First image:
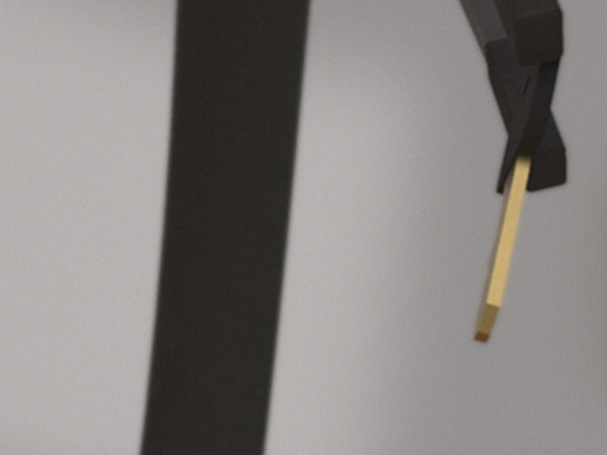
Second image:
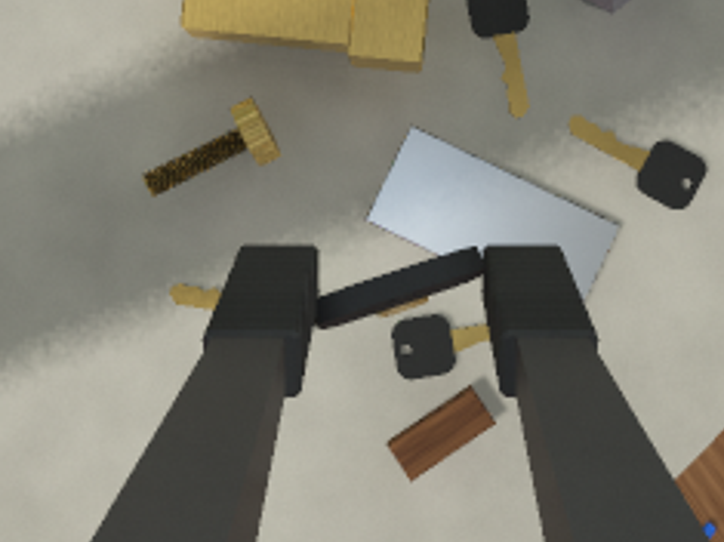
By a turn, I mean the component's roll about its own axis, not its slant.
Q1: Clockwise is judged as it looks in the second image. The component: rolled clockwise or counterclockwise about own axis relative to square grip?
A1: Counterclockwise
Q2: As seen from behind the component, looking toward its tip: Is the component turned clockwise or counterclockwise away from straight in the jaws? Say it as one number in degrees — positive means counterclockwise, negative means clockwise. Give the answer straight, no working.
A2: 18
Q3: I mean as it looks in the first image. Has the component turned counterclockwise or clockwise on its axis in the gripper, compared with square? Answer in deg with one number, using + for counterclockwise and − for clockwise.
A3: -18
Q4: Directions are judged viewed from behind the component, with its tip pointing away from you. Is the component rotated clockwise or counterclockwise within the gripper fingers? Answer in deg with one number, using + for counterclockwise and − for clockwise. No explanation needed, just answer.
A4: 18
